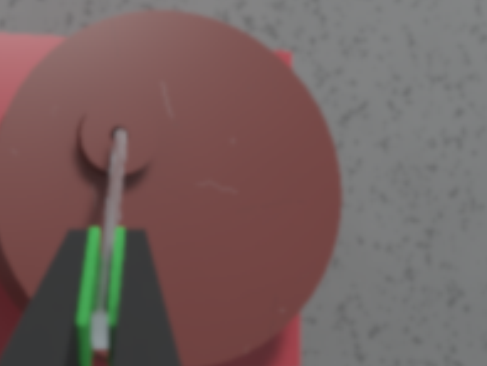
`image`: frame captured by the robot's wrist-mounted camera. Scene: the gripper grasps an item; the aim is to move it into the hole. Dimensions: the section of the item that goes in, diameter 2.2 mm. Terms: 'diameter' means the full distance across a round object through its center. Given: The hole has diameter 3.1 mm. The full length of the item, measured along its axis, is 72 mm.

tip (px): (121, 129)
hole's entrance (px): (119, 135)
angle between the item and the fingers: 0°
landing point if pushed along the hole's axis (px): (119, 130)
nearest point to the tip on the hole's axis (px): (121, 133)
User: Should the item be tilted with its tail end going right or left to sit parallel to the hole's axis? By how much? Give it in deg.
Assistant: right, 12°
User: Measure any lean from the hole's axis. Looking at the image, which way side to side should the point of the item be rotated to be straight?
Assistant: Left
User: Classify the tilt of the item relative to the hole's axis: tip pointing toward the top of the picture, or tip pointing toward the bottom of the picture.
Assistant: up
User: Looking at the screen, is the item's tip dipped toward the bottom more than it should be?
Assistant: No
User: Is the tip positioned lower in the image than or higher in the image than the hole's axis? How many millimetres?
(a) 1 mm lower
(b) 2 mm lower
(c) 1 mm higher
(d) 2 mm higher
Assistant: c
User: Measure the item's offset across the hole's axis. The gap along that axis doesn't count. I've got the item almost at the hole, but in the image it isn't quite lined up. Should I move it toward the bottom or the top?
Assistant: bottom
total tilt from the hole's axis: 34°
